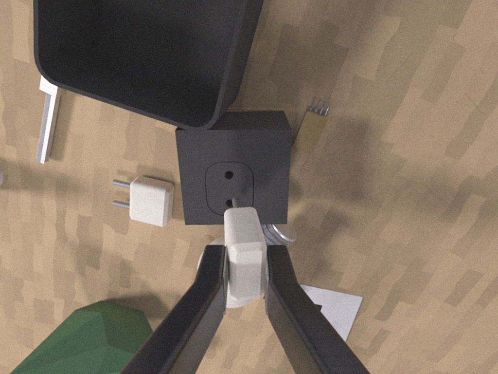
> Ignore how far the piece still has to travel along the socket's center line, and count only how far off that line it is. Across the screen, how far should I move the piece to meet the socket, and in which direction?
4.8 mm to the left

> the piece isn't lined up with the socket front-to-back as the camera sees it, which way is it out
back, away from the camera

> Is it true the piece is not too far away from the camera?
No

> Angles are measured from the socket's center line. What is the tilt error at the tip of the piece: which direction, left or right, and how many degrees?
Left, 9°

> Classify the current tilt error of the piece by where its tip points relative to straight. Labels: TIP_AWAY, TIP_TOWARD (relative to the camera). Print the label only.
TIP_TOWARD

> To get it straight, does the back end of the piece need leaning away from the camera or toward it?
Toward the camera
